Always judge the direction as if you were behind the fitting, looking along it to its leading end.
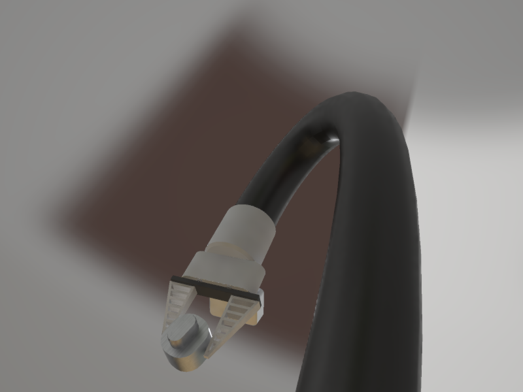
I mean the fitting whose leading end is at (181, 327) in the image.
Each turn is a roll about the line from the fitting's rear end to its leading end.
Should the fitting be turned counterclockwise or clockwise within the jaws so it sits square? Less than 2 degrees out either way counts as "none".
clockwise
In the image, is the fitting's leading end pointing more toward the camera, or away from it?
toward
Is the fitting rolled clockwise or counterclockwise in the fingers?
counterclockwise
